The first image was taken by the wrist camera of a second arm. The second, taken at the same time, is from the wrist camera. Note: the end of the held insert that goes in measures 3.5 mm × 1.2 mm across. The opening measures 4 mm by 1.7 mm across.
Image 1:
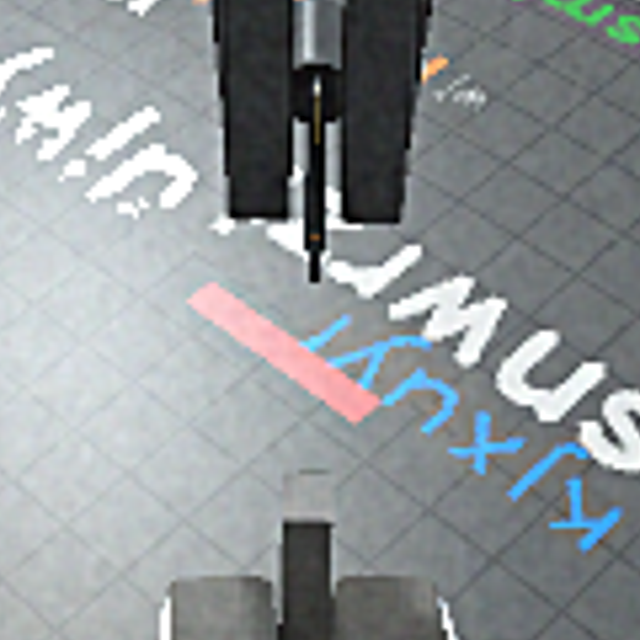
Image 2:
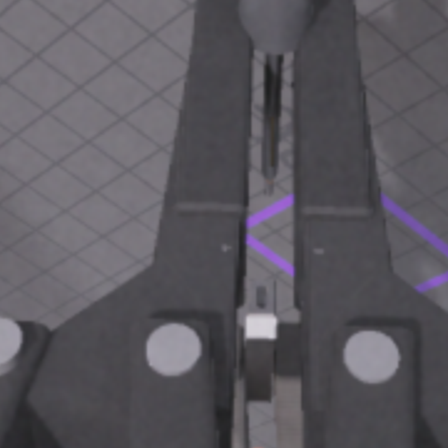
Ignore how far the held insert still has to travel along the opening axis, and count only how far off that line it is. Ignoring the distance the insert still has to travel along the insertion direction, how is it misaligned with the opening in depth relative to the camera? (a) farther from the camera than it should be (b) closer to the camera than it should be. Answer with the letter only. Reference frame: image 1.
b
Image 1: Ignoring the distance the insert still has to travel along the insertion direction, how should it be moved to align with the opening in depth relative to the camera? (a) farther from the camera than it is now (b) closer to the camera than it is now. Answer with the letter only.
a
